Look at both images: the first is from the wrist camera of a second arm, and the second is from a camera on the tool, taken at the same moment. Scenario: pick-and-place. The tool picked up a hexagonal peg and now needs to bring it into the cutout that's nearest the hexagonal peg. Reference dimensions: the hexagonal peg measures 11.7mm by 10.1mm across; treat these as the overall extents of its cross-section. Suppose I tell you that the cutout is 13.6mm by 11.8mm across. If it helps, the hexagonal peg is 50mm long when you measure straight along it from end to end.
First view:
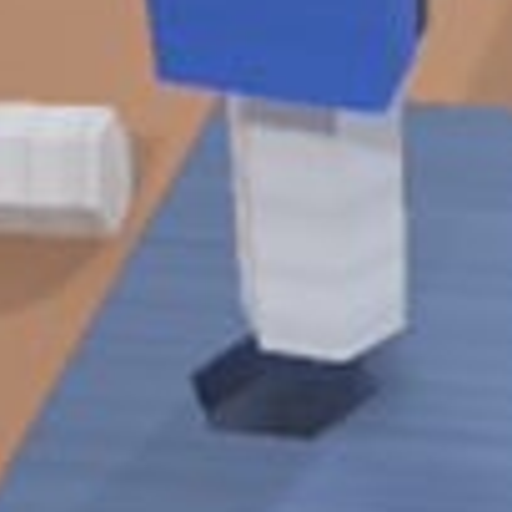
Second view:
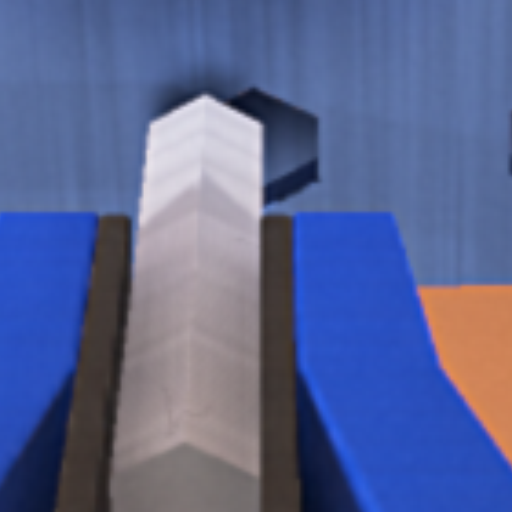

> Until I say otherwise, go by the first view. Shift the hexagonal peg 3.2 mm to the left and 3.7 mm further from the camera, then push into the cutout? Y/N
No. That move goes the wrong way. Swing the hexagonal peg's tail end 3 degrees to the left, pivoting on its tip. Move the hexagonal peg 3.2 mm to the left and 3.7 mm nearer to the camera. Then guide it straight in.
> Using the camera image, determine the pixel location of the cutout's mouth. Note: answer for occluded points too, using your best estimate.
(283, 383)
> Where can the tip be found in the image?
(322, 313)
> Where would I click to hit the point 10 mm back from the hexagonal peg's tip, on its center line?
(317, 189)
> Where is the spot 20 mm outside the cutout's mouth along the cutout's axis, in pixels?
(250, 125)
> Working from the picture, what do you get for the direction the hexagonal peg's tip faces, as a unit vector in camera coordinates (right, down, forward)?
[-0.08, 0.74, 0.67]
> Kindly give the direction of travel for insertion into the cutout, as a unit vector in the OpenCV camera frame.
[-0.02, 0.75, 0.66]
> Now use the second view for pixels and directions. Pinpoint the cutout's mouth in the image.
(255, 151)
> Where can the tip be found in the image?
(205, 152)
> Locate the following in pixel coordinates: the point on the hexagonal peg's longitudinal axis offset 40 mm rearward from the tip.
(190, 423)
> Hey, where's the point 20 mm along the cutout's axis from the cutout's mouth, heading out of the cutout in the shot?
(255, 281)
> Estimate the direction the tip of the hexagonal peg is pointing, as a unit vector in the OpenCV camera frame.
[0.00, -0.33, 0.94]
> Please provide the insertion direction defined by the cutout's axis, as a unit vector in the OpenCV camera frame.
[0.00, -0.39, 0.92]
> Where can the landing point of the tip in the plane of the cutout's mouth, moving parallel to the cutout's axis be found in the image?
(206, 135)
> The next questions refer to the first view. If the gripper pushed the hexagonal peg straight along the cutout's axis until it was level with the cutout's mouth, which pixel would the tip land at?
(326, 347)
